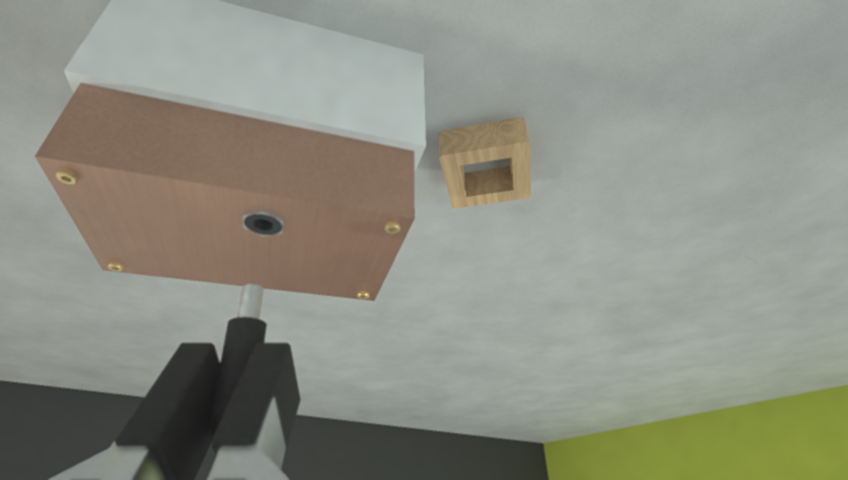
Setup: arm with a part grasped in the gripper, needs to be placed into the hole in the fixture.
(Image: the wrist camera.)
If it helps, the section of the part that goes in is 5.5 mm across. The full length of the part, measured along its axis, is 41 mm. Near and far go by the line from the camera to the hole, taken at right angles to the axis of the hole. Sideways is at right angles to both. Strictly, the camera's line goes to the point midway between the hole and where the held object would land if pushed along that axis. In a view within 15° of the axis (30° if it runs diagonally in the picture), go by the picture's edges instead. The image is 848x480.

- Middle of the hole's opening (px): [263, 224]
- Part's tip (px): [253, 286]
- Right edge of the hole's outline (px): [273, 226]
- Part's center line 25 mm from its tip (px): [238, 378]
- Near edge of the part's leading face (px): [254, 283]
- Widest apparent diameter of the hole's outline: 21 px
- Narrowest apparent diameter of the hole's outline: 11 px
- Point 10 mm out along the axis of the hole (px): [257, 253]
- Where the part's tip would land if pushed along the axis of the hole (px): [266, 226]

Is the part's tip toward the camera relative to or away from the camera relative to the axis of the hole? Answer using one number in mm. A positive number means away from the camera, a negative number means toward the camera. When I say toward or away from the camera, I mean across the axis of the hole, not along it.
0.4

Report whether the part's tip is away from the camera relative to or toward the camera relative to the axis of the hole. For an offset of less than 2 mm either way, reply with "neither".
neither
